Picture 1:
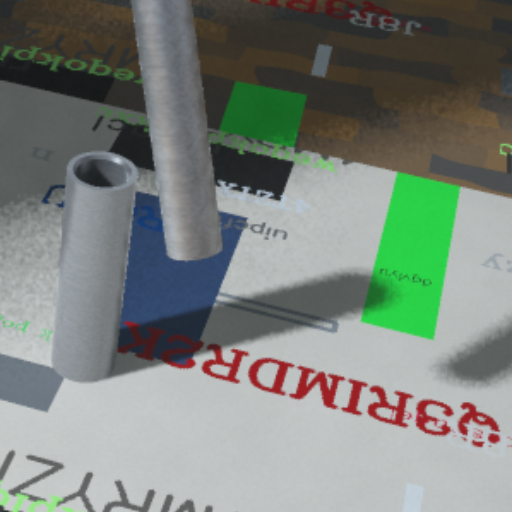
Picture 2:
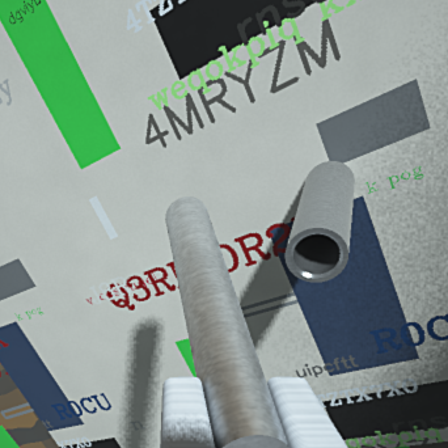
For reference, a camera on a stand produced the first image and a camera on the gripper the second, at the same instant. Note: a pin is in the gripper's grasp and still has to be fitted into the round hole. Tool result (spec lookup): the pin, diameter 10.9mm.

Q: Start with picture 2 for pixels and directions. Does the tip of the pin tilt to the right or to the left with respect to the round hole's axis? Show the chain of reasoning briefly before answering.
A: Tip at (186, 216)
50 mm back along its center line: (217, 330)
If it were straight, that would be at (120, 316)
The difference has a component of 94.9 px to the right
At about 5.28 px/mm, that's 94.9 / 5.28 = 18.0 mm
Its back end leans asin(18.0 / 50) = 21° that way, so its tip points to the left
So: Left
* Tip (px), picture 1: (194, 250)
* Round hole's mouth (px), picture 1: (102, 170)
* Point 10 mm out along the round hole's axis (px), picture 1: (106, 130)
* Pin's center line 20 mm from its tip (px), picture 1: (181, 151)
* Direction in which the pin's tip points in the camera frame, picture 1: [0.14, 0.93, 0.33]
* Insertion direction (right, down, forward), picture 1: [-0.09, 0.81, 0.59]
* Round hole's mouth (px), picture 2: (316, 255)
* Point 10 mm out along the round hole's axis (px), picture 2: (312, 274)
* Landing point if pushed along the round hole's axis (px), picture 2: (188, 213)
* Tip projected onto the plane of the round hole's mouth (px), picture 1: (193, 258)
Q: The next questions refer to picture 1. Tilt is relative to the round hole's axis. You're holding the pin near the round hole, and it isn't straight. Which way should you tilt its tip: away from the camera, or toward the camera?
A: away
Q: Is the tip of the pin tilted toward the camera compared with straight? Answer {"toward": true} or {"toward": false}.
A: {"toward": true}
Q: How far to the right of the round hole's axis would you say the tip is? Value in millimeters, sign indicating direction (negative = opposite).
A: 20.5
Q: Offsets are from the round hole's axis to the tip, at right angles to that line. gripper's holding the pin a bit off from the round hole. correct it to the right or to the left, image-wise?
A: to the left
